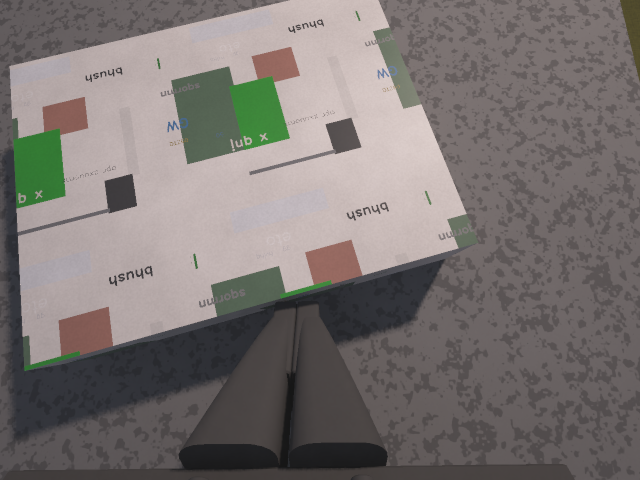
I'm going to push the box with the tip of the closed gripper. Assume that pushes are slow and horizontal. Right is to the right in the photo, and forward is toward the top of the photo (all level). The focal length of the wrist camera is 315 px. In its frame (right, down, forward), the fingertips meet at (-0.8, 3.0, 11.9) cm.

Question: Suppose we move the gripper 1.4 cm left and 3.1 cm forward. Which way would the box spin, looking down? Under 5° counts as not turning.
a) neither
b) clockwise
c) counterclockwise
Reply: a
